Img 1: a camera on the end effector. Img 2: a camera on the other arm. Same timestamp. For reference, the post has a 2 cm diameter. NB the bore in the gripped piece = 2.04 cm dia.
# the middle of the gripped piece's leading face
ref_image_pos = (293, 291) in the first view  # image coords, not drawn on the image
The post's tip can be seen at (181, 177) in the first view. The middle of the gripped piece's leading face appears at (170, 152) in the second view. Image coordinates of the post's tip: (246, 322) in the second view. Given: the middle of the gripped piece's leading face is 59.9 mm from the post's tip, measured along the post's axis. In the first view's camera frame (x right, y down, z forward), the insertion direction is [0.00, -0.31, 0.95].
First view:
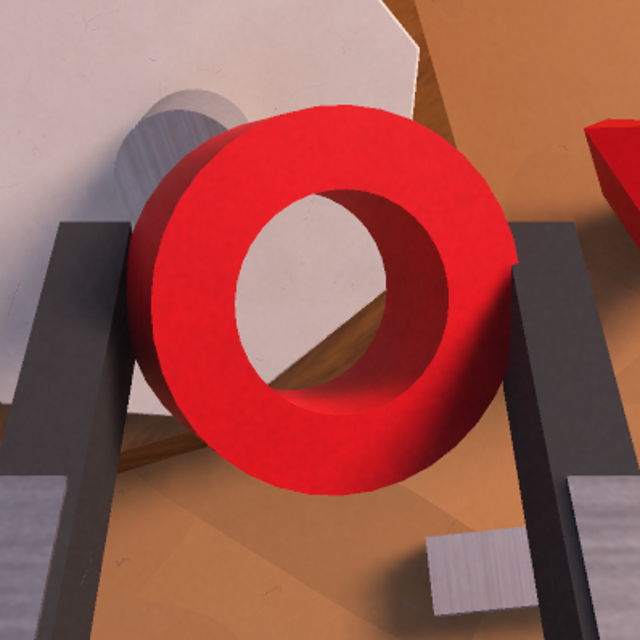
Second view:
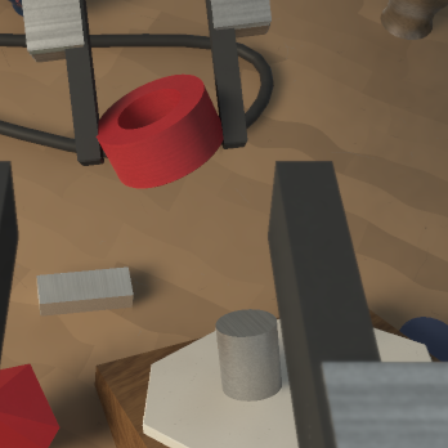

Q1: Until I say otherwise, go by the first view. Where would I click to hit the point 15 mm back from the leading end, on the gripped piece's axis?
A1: (340, 302)
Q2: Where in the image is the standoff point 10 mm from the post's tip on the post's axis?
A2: (174, 191)
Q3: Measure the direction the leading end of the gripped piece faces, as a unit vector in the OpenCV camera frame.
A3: [-0.30, -0.09, 0.95]
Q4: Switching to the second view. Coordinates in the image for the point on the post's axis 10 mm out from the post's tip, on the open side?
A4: (243, 294)
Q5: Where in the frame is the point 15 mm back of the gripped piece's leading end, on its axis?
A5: (150, 112)
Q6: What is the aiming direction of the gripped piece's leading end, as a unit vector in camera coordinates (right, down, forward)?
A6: [0.42, 0.75, 0.52]
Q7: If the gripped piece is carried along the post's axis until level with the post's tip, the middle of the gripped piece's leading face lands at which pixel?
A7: (191, 328)
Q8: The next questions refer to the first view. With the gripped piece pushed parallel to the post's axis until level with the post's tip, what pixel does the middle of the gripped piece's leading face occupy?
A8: (300, 177)
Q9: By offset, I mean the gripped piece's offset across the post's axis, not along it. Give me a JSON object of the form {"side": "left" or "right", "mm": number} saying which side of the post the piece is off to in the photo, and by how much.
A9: {"side": "right", "mm": 17.7}
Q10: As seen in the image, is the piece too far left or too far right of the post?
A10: Too far right
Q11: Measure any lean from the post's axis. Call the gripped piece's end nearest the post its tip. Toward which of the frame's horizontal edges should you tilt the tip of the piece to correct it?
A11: Toward the top edge
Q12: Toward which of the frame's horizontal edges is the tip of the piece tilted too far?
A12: Toward the bottom edge
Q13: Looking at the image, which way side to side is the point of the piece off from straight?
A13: Left
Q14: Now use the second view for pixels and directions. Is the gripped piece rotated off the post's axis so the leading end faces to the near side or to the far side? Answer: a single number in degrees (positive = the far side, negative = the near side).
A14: 13
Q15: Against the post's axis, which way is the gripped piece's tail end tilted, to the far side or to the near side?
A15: near side
